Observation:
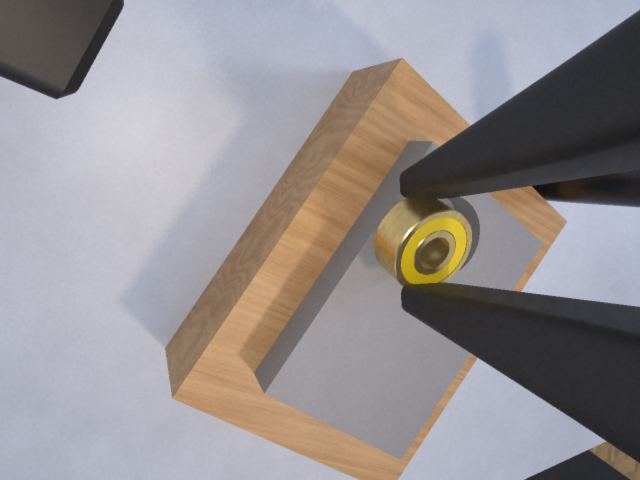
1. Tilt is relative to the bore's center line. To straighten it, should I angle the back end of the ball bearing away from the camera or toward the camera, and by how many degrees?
Toward the camera, 8.9 degrees
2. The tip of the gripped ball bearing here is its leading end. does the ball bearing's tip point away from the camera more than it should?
no
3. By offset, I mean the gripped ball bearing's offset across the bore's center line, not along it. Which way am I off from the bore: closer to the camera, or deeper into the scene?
Closer to the camera.
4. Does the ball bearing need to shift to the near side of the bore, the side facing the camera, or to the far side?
far
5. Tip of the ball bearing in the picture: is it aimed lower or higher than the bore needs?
higher
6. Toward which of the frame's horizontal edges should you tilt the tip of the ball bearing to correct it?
Toward the bottom edge
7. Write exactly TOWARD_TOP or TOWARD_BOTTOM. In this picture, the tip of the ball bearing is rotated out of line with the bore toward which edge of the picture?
TOWARD_TOP
